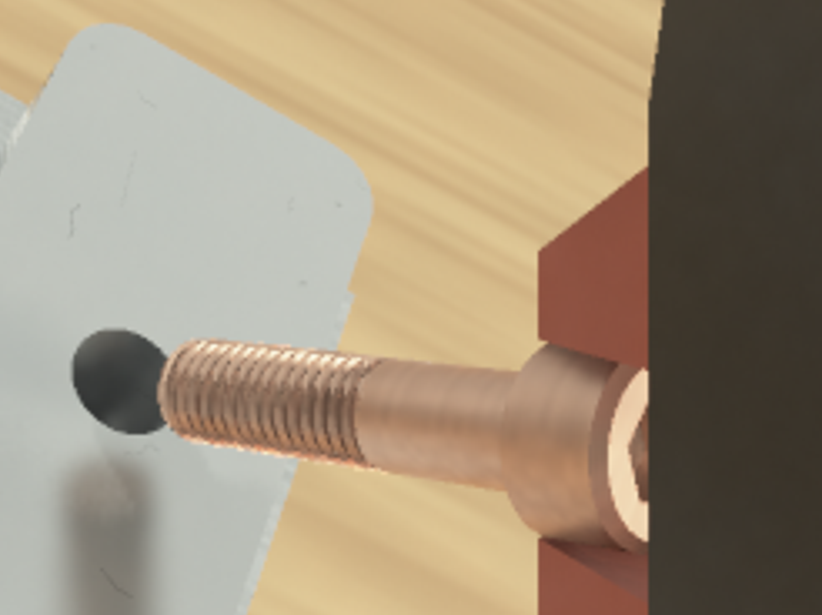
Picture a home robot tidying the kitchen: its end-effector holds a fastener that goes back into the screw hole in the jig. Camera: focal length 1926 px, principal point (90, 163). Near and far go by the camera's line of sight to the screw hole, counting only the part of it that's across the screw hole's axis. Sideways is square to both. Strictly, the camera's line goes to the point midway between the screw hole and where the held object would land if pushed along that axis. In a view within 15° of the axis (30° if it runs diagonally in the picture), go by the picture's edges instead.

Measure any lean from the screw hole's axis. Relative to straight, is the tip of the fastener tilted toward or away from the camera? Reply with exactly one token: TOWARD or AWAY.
AWAY
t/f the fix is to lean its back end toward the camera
false
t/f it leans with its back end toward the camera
true
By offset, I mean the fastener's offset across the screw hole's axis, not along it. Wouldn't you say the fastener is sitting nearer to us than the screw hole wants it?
Yes
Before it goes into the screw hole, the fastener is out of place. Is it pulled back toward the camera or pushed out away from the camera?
Pulled back
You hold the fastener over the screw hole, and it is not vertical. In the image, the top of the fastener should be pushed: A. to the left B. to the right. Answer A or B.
A
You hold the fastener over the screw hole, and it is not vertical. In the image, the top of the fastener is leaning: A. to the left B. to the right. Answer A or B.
B
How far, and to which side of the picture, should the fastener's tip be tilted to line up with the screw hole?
33° to the right
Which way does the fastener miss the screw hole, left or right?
right
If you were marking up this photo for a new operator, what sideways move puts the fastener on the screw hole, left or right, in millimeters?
Left, 4 mm
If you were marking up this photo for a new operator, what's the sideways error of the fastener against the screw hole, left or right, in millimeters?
Right, 4 mm
